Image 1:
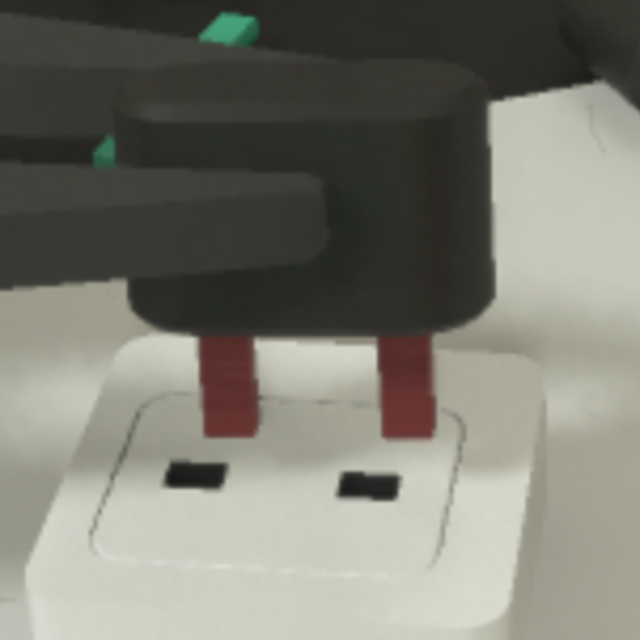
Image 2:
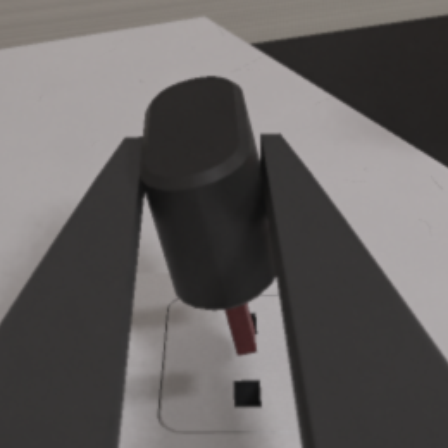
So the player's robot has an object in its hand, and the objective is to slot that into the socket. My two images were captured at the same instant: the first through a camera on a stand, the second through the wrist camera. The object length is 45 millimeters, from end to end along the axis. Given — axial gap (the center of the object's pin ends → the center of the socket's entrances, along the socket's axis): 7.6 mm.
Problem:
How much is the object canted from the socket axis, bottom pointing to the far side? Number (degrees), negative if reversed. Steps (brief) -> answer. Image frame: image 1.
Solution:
If it were straight, the object would be seen about 53° from end-on
It's seen about 66° from end-on
Its back end leans 66 - 53 = 13° to the far side, so its bottom points to the near side
=> -13

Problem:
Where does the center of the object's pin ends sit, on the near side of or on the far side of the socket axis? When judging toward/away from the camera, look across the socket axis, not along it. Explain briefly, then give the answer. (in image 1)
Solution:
Image 1: bottom at (321, 433), socket at (281, 480)
Image 2: bottom at (243, 309), socket at (245, 356)
Let g be the gap along the axis, d the offset away from image 1's camera, and s the offset to the right in image 1
s ≈ 5.2 mm
In image 1 it looks 5.4 mm out along the axis: 0.79 g + 0.62 d - 0.01 s = 5.4
In image 2 it looks -0.4 mm across the axis (right is positive): -0.97 d - 0.24 s = -0.4
Solving: g = 7.6 mm, d = -0.9 mm
=> Near side

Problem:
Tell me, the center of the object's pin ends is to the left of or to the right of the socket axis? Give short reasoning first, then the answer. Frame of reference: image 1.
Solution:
Bottom at (321, 433), socket at (281, 480)
Gap along the axis ≈ 7.6 mm
Pushed straight in, it lands at (324, 482)
Its miss has a component of 42.1 px right
Scale that way ≈ 8.03 px/mm
Offset = 42.1 / 8.03 = 5.2 mm
=> Right

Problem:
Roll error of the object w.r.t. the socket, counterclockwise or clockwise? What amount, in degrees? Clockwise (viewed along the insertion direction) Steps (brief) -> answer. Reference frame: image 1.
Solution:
Across its bottom, its midline runs from (208, 433) to (435, 434)
Matched to the socket, that would run from (208, 431) to (434, 436)
So it's rolled about 2° counterclockwise
=> Counterclockwise, 2 degrees

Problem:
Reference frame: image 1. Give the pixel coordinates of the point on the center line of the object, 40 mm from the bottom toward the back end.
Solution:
(300, 125)

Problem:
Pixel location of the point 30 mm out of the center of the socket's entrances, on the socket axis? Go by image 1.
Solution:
(266, 282)

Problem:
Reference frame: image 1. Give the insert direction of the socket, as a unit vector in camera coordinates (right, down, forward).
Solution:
[0.03, 0.84, 0.54]

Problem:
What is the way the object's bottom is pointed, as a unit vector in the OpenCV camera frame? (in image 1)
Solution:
[0.04, 0.94, 0.34]

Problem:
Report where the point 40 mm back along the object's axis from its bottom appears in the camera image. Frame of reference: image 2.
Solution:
(198, 145)

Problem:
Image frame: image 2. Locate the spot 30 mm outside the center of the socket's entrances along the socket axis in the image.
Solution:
(244, 229)

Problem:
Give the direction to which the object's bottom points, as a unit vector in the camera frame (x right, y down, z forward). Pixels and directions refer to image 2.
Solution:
[0.23, 0.91, 0.33]

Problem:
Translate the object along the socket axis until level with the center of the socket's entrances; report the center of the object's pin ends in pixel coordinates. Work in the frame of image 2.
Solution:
(244, 340)
